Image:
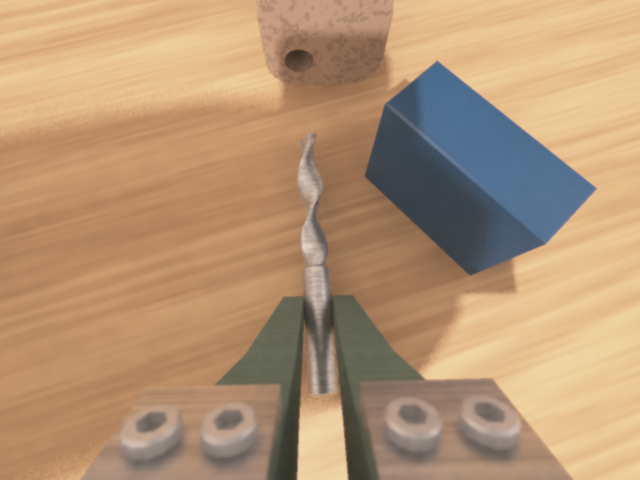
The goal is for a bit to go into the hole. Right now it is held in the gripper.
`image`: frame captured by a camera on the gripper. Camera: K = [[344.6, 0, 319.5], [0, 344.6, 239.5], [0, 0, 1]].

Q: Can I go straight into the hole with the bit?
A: Not yet. Tilt the bit's tail end 2° to the left, pivoting on its leading end. Shift the bit 2.6 mm to the left and 4.9 mm nearer to the camera. Then guide it straight in.
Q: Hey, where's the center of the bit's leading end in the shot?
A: (307, 139)
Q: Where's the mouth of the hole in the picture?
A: (299, 61)
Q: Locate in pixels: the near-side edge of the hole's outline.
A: (298, 49)
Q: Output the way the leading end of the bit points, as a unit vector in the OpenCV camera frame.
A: [-0.07, -0.96, 0.27]
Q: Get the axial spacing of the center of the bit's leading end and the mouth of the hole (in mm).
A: 29.4
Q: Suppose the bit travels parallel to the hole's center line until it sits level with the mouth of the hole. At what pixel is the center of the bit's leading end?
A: (306, 71)
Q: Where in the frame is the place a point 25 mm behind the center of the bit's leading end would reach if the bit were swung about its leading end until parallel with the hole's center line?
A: (308, 203)
